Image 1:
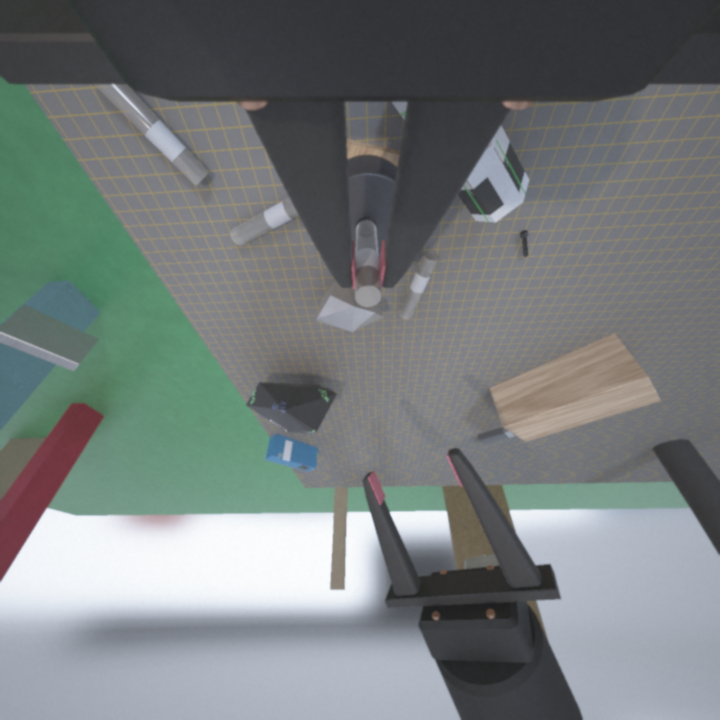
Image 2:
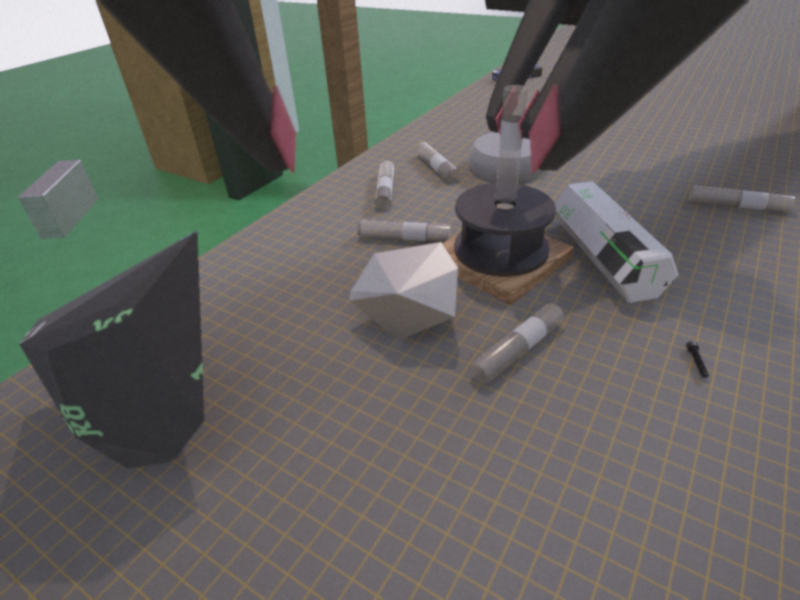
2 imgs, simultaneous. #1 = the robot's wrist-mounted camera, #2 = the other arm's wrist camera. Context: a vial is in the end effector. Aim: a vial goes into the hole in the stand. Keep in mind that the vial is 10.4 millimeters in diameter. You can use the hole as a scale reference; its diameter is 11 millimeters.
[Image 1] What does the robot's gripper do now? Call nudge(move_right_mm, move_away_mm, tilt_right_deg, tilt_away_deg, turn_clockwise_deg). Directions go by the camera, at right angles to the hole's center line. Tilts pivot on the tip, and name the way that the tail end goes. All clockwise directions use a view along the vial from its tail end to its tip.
nudge(0.0, 0.3, 0, 0, 0)
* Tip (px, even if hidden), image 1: x=366, y=229
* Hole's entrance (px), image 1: x=366, y=227
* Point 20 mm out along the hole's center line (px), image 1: x=366, y=247
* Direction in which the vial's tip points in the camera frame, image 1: [0.00, -0.77, 0.63]
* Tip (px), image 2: x=505, y=198
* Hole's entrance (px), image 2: x=505, y=203
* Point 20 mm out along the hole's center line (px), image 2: x=508, y=166
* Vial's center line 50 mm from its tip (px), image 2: x=515, y=97
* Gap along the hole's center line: 3 mm
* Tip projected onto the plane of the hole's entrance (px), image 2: x=505, y=203
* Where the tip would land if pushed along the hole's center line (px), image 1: x=366, y=226
